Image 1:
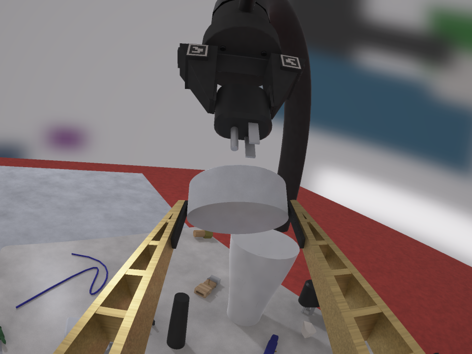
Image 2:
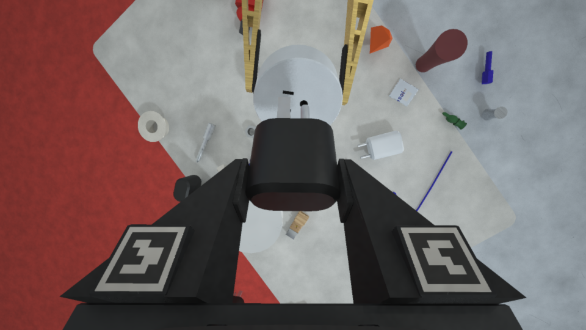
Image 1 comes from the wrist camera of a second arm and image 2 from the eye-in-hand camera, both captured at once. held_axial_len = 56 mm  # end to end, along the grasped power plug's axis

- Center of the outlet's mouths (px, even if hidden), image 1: (241, 187)
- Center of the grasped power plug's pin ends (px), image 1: (244, 150)
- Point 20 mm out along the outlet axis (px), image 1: (240, 159)
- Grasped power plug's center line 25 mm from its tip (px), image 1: (243, 122)
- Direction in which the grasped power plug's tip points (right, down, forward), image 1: [0.01, 0.80, -0.60]
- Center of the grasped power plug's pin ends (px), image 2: (294, 107)
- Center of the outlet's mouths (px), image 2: (294, 102)
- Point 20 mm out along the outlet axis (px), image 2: (294, 121)
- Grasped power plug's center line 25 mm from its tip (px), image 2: (293, 143)
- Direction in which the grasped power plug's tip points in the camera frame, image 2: [0.01, -0.84, 0.54]
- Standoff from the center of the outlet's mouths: 20.5 mm
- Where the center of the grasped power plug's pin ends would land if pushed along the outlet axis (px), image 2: (294, 88)
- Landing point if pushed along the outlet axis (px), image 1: (244, 180)

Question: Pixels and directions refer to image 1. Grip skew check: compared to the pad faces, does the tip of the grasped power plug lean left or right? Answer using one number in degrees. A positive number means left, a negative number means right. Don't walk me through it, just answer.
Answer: 1

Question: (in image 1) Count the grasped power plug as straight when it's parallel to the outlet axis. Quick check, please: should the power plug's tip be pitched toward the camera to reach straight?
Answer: No

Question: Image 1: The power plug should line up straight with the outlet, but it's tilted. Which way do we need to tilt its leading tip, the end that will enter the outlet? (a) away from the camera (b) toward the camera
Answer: a

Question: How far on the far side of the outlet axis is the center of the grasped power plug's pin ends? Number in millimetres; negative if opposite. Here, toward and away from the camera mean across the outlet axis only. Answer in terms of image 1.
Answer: -9.6

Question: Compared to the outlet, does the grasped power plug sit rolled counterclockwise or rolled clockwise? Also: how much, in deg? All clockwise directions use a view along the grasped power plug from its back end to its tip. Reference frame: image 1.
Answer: 8° counterclockwise

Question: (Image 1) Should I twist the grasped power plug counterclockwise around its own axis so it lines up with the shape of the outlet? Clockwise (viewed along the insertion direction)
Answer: No
